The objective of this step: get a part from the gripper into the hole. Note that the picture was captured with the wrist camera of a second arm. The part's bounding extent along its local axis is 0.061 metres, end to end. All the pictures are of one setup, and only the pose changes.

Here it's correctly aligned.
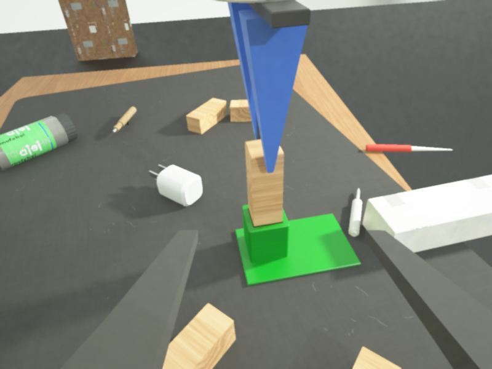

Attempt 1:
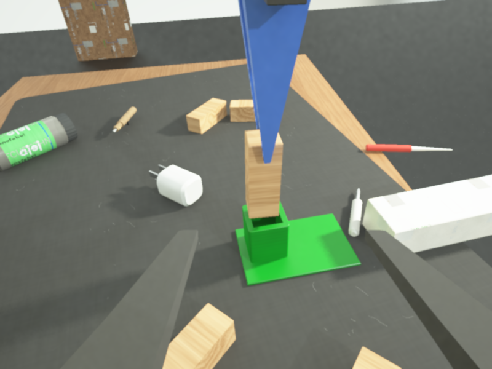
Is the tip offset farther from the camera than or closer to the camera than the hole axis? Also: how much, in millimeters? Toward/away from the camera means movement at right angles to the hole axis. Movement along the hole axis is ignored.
1 mm closer

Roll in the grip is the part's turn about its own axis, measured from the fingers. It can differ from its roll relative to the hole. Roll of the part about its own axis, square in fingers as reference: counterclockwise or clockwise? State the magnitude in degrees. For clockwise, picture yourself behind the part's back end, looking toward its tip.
1.6 degrees counterclockwise

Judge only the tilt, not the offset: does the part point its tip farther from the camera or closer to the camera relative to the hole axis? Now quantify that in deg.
0.5 degrees closer

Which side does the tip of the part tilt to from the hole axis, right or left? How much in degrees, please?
2.0 degrees left

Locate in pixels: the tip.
(261,207)

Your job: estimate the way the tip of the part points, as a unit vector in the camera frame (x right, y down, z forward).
[0.01, 0.80, 0.61]
